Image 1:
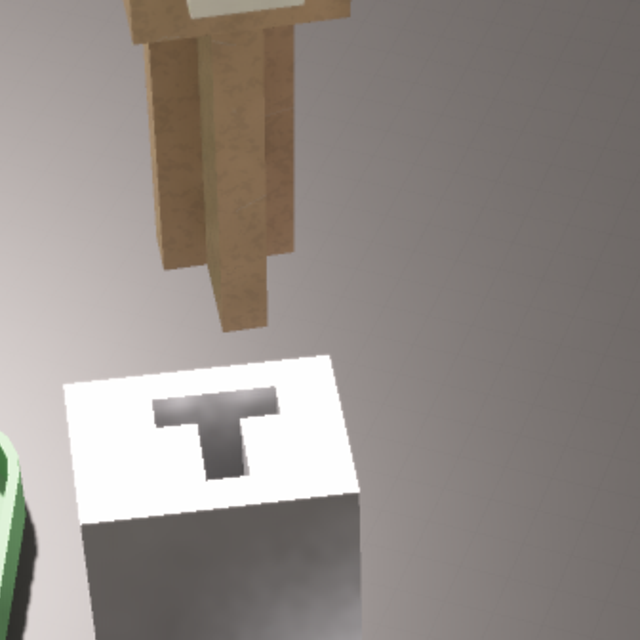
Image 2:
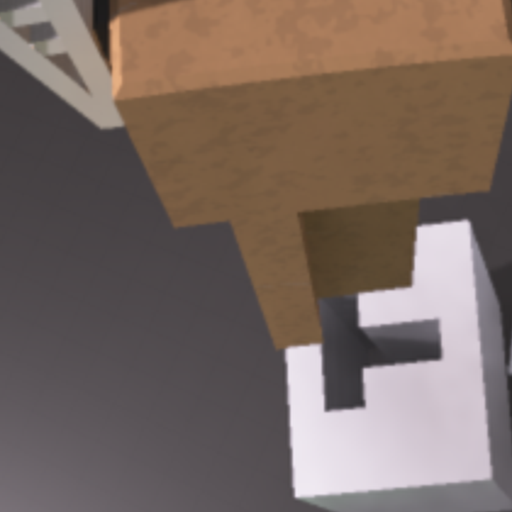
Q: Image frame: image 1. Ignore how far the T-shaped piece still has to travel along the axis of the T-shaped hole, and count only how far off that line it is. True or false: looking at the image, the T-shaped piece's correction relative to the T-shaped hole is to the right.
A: False
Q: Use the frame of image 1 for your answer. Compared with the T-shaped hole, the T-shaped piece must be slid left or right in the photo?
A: Left
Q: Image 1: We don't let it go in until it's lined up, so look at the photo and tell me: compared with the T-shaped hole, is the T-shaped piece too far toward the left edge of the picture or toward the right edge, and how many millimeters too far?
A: Toward the right edge, 4.5 mm
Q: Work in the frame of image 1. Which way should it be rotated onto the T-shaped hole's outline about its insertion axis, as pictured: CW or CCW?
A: CW
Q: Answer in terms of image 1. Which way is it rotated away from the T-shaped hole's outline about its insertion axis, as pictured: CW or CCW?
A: CCW
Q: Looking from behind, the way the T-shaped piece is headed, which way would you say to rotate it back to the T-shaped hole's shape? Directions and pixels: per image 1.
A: Clockwise.
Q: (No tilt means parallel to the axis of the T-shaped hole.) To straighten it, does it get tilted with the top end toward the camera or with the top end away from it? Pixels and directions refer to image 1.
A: Top away
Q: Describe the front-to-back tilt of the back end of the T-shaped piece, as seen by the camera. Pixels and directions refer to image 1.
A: Leaning toward the camera
